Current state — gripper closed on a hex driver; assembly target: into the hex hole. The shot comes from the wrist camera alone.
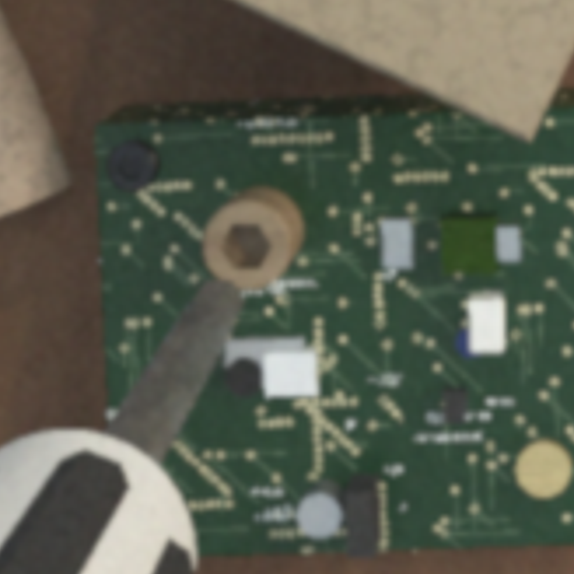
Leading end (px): x=219, y=301
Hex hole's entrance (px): x=246, y=246
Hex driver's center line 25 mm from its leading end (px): x=184, y=360
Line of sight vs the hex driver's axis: 17.5°
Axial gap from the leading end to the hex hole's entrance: 1.5 mm
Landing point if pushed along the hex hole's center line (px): x=222, y=298
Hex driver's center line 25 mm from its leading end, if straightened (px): x=170, y=362
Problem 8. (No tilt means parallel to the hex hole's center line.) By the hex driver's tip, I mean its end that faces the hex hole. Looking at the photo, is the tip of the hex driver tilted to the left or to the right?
To the left.
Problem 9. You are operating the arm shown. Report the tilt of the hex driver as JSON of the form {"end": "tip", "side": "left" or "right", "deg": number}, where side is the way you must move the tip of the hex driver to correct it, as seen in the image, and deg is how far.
{"end": "tip", "side": "right", "deg": 3.7}
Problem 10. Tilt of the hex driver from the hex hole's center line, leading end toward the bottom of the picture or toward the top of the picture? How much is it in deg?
0.5° down
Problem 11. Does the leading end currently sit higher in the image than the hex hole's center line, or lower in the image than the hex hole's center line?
Lower
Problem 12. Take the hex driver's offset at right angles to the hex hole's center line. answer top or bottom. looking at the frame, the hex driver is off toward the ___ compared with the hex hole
bottom
